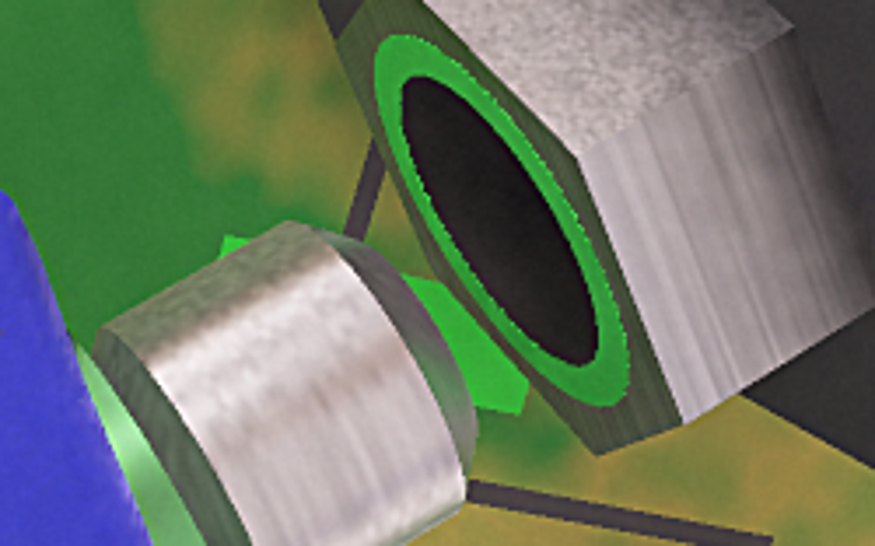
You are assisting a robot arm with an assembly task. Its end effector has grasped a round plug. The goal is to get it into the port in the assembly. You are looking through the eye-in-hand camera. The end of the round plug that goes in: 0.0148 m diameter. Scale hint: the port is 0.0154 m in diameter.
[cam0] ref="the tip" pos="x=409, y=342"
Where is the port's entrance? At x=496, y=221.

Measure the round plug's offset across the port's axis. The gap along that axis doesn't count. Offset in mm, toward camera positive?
2.2 mm
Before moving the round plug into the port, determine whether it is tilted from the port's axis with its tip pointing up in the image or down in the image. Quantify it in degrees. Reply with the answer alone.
down, 1°
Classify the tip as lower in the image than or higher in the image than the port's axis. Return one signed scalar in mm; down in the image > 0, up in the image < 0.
2.6
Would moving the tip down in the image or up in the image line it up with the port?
up
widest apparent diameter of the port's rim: 337 px
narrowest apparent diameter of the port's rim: 103 px
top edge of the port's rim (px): x=407, y=79
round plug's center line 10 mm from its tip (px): x=218, y=454
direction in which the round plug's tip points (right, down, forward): [0.86, -0.48, 0.18]
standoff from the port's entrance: 7.1 mm
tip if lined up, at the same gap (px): x=367, y=297
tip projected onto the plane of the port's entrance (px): x=540, y=263
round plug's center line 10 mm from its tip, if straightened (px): x=219, y=457
